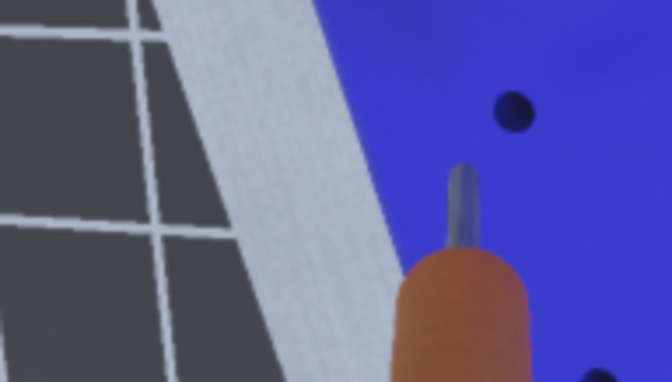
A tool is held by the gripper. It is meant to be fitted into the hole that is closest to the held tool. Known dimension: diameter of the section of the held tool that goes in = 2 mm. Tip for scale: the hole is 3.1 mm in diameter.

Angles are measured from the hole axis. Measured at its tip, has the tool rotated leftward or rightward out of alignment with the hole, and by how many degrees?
Leftward, 18.3°
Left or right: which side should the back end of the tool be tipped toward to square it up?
Left
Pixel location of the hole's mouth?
(513, 112)
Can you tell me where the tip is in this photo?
(464, 162)
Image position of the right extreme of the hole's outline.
(534, 114)
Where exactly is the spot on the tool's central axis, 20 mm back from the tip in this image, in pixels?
(462, 270)
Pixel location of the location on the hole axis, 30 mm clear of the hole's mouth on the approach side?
(362, 256)
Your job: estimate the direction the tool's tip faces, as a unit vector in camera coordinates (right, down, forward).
[0.02, -0.42, 0.91]
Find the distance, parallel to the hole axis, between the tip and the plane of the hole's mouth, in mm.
11 mm
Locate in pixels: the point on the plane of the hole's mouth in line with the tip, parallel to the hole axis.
(514, 114)
